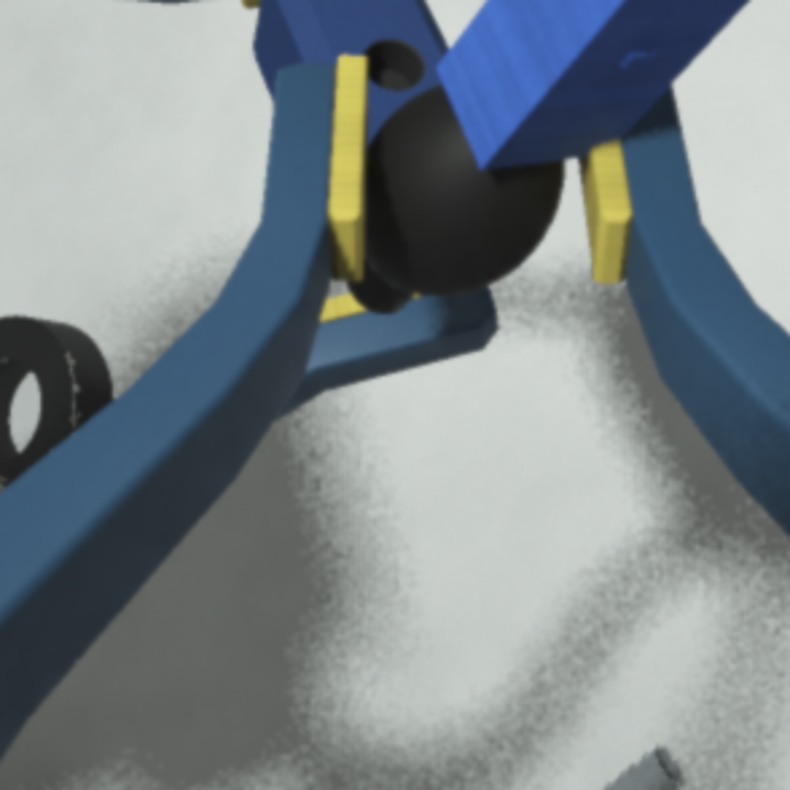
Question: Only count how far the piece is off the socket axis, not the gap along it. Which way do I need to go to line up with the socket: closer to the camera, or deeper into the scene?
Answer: Deeper into the scene.
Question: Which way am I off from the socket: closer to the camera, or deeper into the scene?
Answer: Closer to the camera.
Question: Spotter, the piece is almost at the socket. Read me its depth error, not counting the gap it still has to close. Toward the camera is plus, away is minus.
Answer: +30.1 mm
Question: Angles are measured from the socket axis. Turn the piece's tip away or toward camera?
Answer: away
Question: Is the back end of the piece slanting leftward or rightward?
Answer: It slants rightward.
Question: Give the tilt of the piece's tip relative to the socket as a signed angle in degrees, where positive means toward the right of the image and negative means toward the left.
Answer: -13.0°
